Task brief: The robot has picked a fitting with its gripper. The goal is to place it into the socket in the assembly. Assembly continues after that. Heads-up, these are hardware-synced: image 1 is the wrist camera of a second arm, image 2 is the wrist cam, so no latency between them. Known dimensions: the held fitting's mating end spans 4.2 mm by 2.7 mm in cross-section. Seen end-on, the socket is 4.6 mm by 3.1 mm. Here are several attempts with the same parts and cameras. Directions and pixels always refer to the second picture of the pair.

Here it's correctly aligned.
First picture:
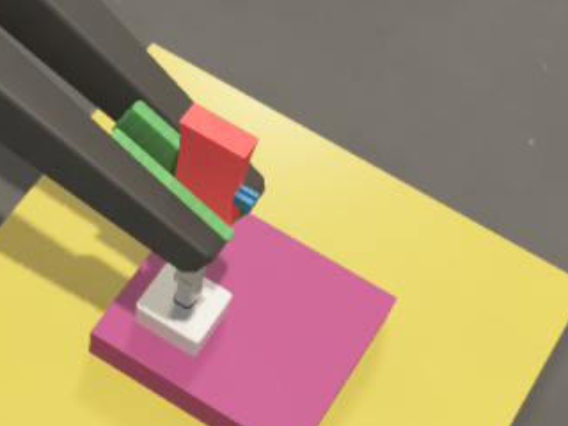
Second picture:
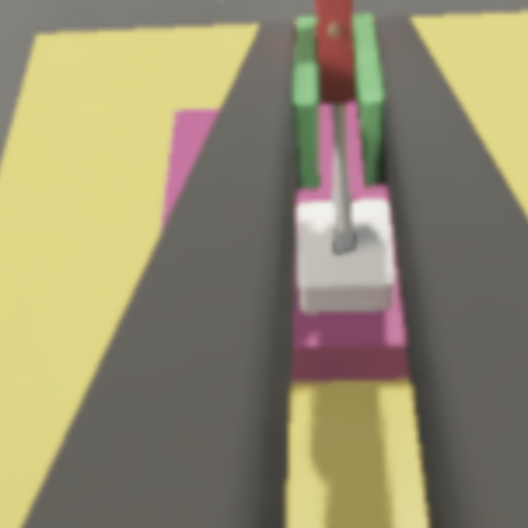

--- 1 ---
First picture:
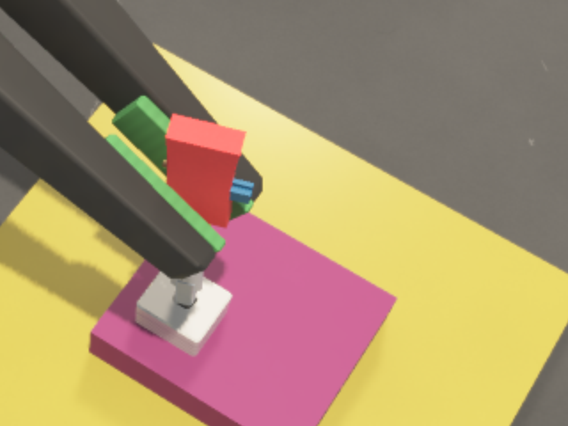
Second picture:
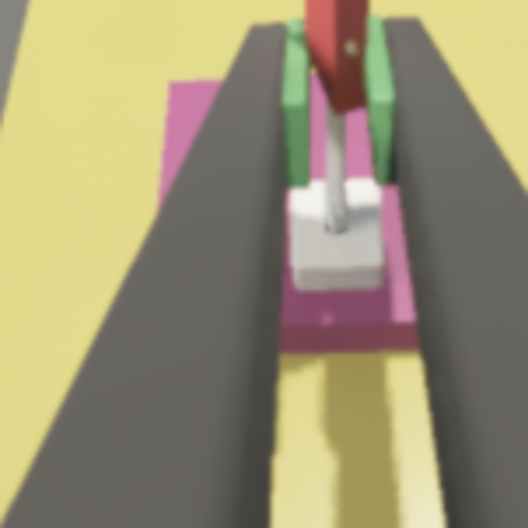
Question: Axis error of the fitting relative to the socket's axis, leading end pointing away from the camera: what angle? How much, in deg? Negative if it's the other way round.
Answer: 1

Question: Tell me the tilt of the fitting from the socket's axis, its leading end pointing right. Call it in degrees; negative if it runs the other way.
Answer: -2

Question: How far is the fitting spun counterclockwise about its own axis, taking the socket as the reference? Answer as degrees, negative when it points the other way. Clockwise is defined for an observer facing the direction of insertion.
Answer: 18

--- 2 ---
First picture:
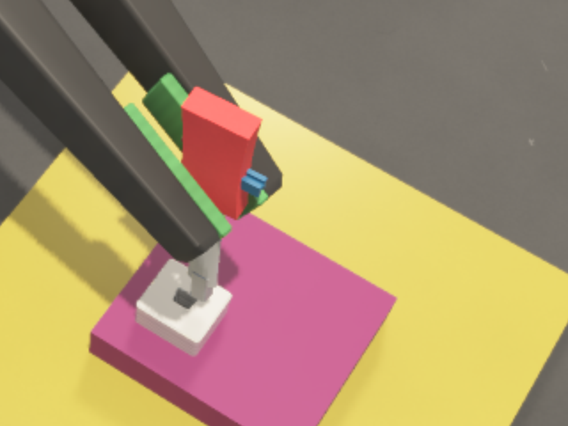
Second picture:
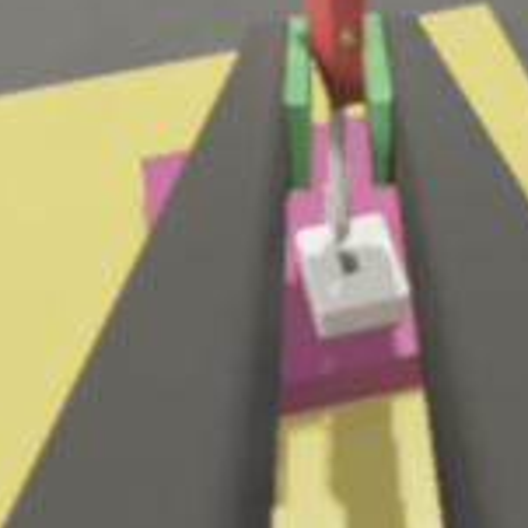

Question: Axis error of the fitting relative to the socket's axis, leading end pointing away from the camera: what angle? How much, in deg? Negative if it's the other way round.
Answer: 3

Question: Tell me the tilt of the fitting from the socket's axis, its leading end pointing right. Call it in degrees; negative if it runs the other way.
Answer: -1

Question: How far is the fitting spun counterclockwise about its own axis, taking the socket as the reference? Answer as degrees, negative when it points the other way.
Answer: 2

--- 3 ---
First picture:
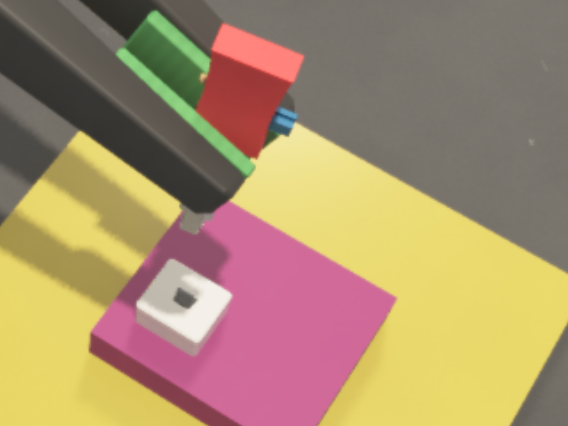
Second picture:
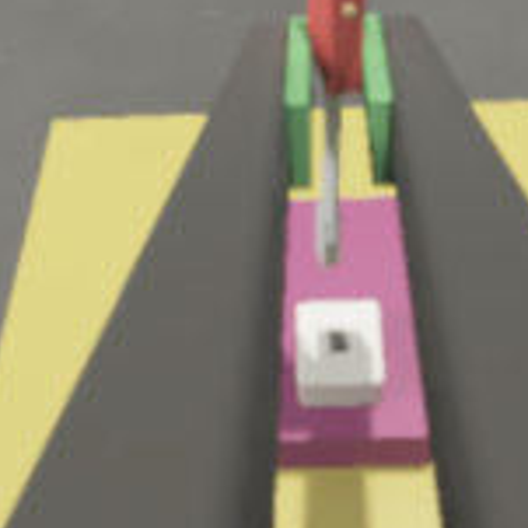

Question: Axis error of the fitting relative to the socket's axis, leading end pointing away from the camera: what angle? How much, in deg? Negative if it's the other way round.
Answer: -6

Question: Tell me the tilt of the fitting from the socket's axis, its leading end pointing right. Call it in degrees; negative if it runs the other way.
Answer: -4

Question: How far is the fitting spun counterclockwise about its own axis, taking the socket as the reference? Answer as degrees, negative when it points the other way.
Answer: 12
